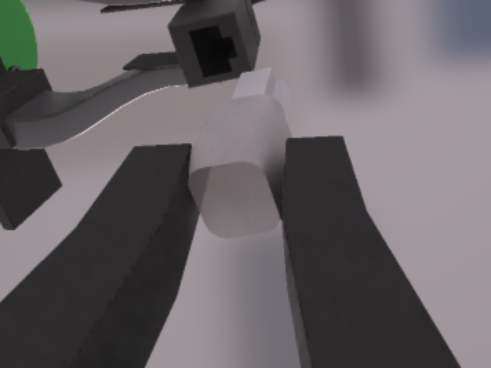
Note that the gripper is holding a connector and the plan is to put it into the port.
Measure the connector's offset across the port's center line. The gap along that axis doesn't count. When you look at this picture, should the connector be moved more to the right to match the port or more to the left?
left
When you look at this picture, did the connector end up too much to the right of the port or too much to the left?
right
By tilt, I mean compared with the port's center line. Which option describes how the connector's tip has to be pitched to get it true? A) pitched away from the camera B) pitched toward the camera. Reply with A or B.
A
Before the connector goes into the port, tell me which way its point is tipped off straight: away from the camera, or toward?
Toward
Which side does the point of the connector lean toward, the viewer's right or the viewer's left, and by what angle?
The viewer's right, 3°
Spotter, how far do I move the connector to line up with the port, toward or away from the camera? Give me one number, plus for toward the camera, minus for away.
+0.8 mm
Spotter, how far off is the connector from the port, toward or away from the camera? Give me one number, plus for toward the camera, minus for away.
-0.8 mm
